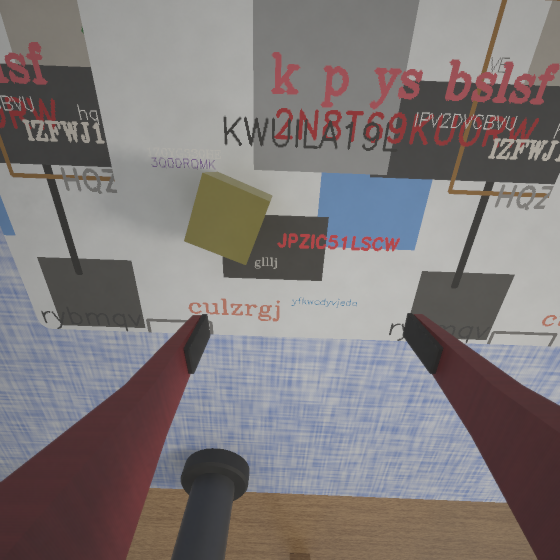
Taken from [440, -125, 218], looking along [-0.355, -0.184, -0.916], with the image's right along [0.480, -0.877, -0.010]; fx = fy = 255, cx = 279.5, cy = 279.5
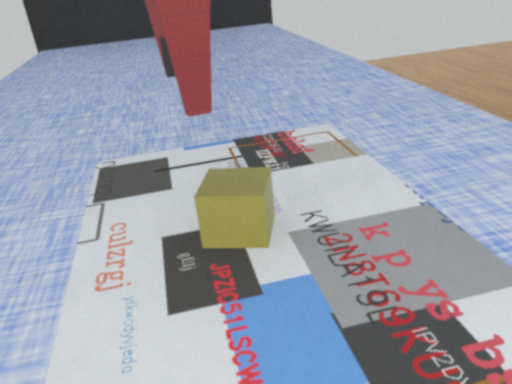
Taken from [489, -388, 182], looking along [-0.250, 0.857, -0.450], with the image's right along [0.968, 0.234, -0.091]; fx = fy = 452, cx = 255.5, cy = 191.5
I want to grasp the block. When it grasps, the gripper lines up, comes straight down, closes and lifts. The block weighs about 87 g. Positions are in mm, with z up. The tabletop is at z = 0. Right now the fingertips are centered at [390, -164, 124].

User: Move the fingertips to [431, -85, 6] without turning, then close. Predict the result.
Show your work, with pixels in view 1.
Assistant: Open fingertips: [174, 154] and [287, 152]
Their height above the table: 6 mm
Way in: clear.
Between the pads: nothing. They close 7 mm to the side of it.
Answer: The fingers miss it, and close on air.

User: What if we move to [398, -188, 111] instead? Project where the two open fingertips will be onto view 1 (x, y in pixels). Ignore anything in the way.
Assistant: [268, 318] and [442, 318]

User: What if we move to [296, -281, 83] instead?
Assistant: [314, 443] and [420, 443]

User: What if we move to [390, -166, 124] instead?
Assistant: [213, 326] and [407, 326]

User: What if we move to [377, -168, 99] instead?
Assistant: [219, 320] and [375, 320]
